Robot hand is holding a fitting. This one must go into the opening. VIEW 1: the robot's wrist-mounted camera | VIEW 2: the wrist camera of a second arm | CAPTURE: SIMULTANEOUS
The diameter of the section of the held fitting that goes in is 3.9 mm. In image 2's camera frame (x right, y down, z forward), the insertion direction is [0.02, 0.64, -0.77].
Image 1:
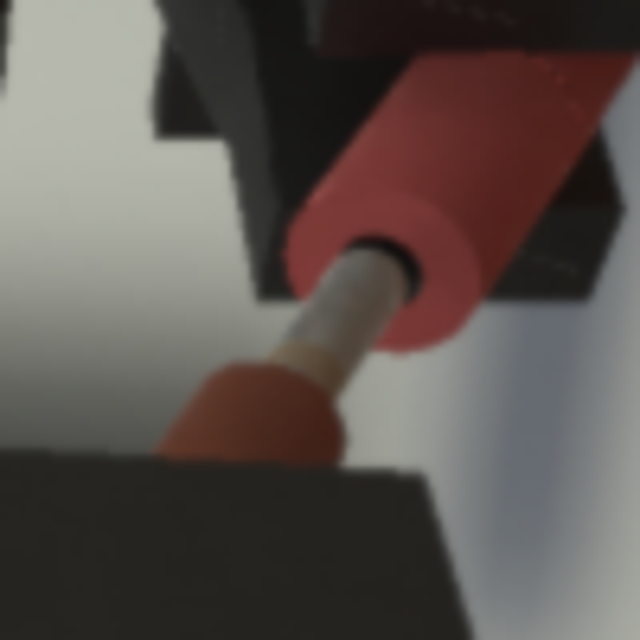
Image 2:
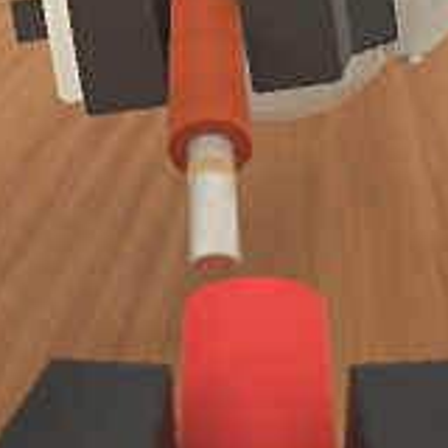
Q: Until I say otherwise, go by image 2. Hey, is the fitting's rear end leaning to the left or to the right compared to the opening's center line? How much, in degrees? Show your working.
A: Tip at (215, 267)
30 mm back along its center line: (205, 26)
If it were straight, that would be at (221, 20)
The difference has a component of 16.1 px to the left
At about 9.63 px/mm, that's 16.1 / 9.63 = 1.7 mm
Its rear end leans asin(1.7 / 30) = 3° that way, so its tip points to the right
=> 3 degrees left
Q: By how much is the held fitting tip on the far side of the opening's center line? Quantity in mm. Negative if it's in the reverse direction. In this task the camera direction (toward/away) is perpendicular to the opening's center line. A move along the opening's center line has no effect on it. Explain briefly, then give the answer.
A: Image 2: tip at (215, 267), opening at (255, 314)
Image 1: tip at (367, 282), opening at (380, 271)
Let g be the gap along the axis, d the offset away from image 2's camera, and s the offset to the right in image 2
s ≈ -2.9 mm
In image 2 it looks 3.6 mm out along the axis: 0.87 g - 0.49 d - 0.02 s = 3.6
In image 1 it looks -0.2 mm across the axis (right is positive): 0.96 d + 0.28 s = -0.2
Solving: g = 4.4 mm, d = 0.6 mm
=> 0.6
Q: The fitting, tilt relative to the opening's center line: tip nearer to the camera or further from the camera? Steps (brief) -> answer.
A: Tip at (215, 267)
30 mm back along its center line: (205, 26)
If it were straight, that would be at (221, 20)
The difference has a component of 6.5 px further from the camera
At about 7.57 px/mm, that's 6.5 / 7.57 = 0.9 mm
Its rear end leans asin(0.9 / 30) = 2° that way, so its tip points nearer to the camera
=> Nearer
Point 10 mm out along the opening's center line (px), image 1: (297, 390)
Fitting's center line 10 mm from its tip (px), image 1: (288, 400)
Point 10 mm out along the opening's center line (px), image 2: (253, 205)
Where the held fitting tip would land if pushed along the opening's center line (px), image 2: (214, 318)
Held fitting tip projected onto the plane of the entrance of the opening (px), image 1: (405, 229)
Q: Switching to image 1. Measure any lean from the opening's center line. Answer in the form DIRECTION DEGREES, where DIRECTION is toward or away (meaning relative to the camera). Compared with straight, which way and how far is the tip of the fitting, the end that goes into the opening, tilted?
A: away 4
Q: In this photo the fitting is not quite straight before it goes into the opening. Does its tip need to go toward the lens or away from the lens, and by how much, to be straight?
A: Toward the lens, 4°
